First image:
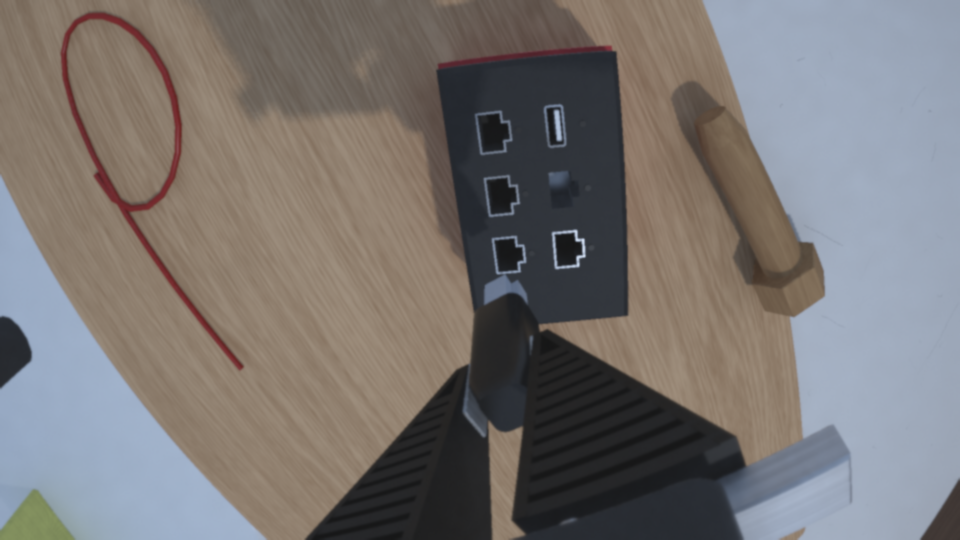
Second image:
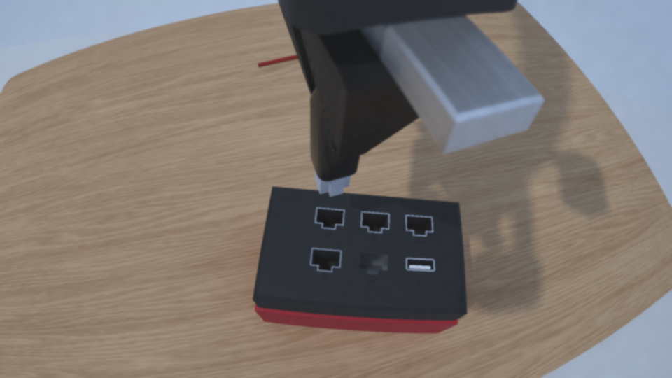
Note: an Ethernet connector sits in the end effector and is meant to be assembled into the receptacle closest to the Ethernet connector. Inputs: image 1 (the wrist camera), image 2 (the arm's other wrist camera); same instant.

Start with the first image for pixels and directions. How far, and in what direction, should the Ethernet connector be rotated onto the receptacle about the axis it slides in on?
23 degrees clockwise
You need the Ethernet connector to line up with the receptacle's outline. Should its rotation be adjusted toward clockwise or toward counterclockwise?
It should be adjusted toward clockwise.
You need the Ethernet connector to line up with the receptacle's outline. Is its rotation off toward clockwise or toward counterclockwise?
It's off toward counterclockwise.
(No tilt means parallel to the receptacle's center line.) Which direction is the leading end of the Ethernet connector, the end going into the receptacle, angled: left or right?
left
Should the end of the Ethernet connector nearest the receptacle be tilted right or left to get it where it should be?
right
